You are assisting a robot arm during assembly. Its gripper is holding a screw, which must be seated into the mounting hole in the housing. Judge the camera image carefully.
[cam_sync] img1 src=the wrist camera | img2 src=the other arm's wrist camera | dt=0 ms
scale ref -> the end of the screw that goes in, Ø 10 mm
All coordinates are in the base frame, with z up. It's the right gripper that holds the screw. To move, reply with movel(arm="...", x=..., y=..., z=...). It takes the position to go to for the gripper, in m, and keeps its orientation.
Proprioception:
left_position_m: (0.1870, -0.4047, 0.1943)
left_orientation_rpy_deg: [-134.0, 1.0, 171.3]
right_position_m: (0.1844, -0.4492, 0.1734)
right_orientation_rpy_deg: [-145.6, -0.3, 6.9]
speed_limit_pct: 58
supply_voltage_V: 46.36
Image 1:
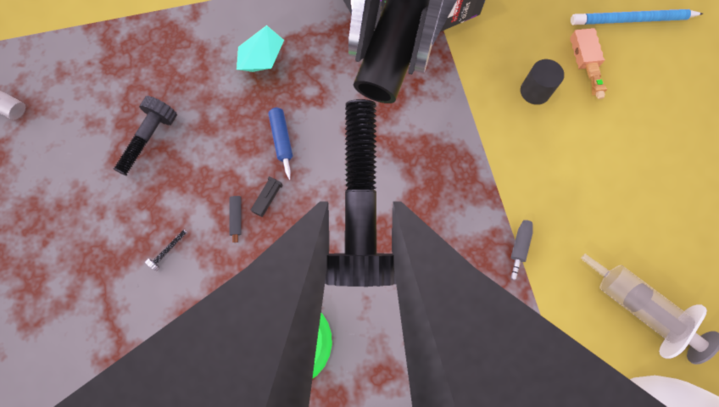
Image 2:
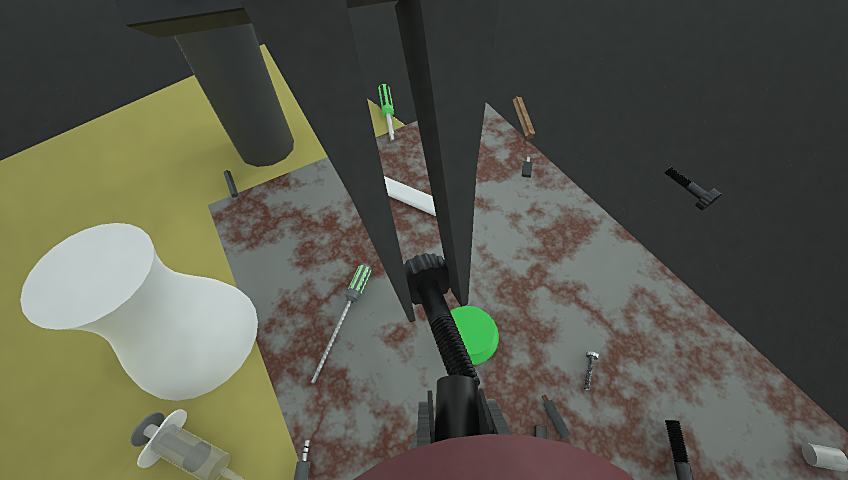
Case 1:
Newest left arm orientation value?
[-134.0, 1.0, 171.3]
